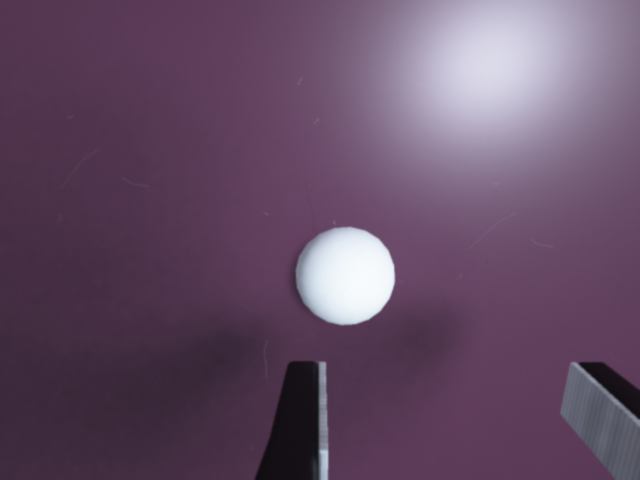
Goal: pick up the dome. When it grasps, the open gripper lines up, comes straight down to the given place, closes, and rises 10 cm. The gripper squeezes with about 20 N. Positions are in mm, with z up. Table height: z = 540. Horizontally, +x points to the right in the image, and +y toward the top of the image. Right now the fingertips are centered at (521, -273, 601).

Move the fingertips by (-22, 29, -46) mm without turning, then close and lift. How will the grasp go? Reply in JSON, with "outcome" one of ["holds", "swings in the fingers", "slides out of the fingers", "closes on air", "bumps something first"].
{"outcome": "slides out of the fingers"}

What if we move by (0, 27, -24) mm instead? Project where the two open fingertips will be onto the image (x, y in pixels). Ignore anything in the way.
(325, 276) and (536, 277)

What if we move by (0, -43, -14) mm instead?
(324, 464) and (522, 464)
